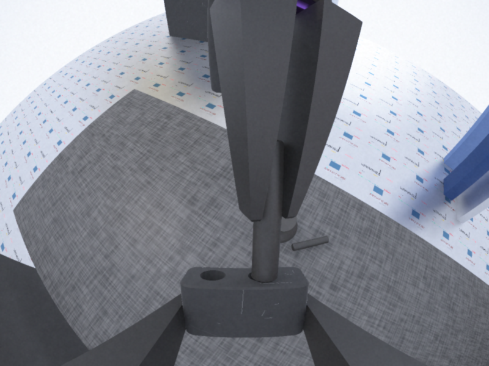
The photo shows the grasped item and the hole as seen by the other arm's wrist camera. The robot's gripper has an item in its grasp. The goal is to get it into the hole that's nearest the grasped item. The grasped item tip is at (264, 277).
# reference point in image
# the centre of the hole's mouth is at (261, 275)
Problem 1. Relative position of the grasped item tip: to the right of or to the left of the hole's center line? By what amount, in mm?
2.0 mm right
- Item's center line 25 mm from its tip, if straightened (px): (265, 235)
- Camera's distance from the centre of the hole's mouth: 13.0 cm
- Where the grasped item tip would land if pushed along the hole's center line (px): (264, 278)
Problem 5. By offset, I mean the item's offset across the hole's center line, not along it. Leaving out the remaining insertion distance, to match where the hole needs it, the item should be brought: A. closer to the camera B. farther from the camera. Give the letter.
B
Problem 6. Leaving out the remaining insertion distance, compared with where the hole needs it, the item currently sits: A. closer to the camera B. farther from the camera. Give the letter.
A
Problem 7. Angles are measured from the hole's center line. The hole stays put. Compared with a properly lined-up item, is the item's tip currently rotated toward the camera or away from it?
The tip is rotated 3° away from the camera.
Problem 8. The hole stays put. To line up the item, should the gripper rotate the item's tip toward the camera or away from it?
Rotate the tip 3° toward the camera.
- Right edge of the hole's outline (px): (273, 275)
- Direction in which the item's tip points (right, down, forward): [-0.02, 1.00, 0.06]
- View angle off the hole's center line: 65 deg
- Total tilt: 3 deg
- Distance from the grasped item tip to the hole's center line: 4.1 mm
